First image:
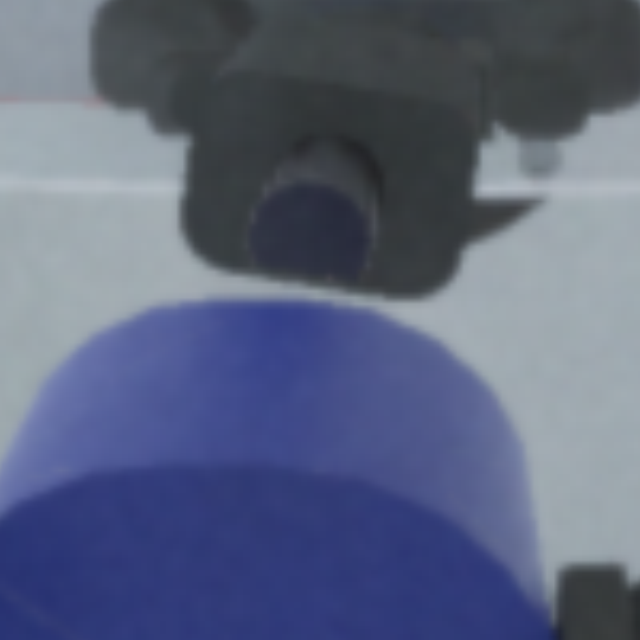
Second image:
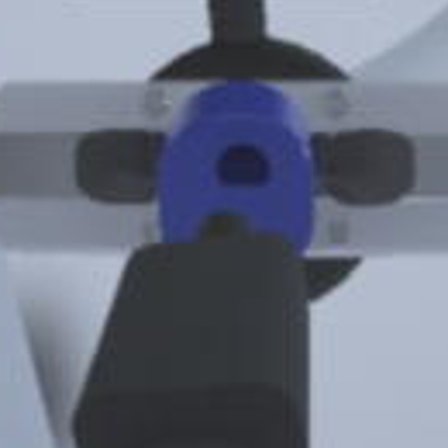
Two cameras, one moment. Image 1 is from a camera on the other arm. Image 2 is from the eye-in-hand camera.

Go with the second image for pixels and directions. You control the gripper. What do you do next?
Tilt the gripped item's back end 3° towards the camera, pivoting on its tip. Turn it 9° clockwise, as seen from its back end. Move the gripped item 1 mm right and 1 mm away from the camera. Then slide it straight in.
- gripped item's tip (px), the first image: [309, 240]
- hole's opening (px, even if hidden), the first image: [246, 466]
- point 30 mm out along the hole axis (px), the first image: [292, 239]
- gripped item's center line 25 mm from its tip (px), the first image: [343, 144]
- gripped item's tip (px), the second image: [226, 237]
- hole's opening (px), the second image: [242, 169]
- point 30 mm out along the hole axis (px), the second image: [236, 271]
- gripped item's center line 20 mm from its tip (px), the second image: [209, 340]
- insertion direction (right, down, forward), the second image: [0.01, -0.19, 0.98]
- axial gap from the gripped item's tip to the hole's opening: 25 mm
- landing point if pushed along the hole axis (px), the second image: [233, 158]
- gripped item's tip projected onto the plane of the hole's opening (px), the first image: [276, 431]

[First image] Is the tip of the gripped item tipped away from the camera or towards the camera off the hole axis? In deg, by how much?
3° towards

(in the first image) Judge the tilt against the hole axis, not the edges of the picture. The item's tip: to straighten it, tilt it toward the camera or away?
Away, by 3°.
